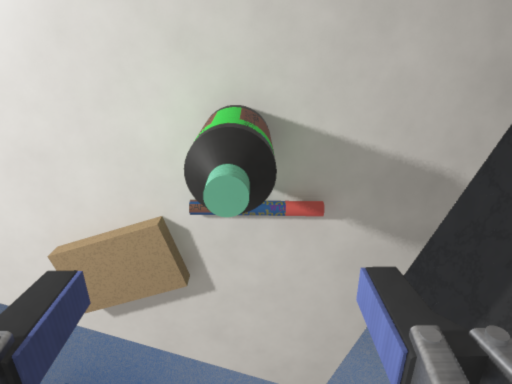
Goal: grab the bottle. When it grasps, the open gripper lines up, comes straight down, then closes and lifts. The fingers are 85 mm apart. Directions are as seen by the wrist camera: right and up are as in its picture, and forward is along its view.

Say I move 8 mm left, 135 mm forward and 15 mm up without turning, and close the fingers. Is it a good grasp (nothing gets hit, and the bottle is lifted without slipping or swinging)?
No.
